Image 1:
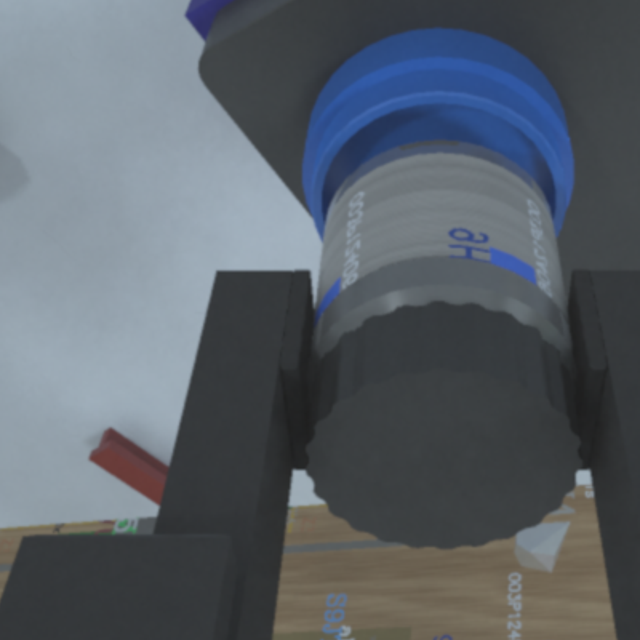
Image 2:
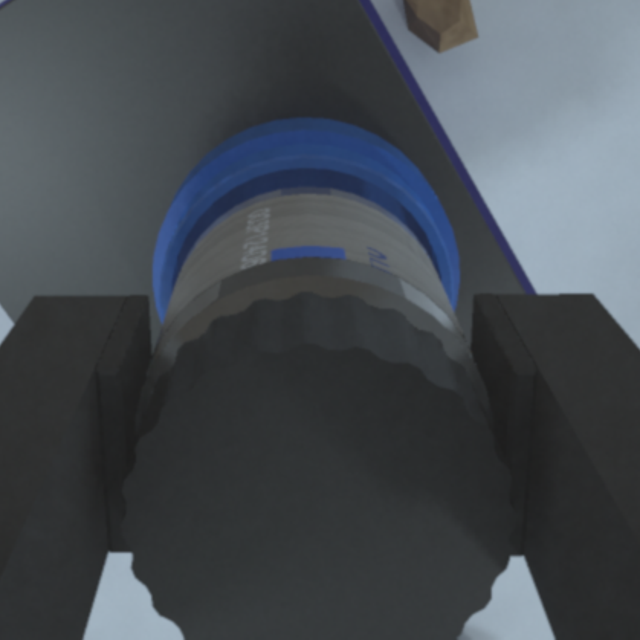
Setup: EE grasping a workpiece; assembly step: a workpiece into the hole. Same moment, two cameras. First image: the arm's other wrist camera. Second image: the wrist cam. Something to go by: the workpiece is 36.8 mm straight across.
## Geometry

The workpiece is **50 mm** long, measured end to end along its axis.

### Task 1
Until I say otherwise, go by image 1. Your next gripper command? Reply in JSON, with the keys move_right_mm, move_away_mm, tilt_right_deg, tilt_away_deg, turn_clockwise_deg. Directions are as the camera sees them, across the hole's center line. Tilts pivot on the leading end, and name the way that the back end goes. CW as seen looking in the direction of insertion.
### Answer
{"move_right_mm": 0.0, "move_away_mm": -0.5, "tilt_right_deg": 0, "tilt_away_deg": 0, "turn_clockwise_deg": 0}
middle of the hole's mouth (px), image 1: (438, 208)
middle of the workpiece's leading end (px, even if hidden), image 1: (438, 232)
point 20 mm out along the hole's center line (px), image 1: (439, 284)
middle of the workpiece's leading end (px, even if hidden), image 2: (306, 311)
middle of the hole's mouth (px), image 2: (305, 299)
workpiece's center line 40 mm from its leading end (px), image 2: (313, 465)
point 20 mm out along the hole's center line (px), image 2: (308, 358)
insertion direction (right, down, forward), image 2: [0.04, -0.29, 0.96]
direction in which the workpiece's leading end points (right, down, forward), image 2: [0.05, -0.29, 0.95]
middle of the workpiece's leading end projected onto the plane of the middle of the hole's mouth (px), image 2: (305, 296)
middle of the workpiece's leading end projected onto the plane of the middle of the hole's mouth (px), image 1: (438, 211)
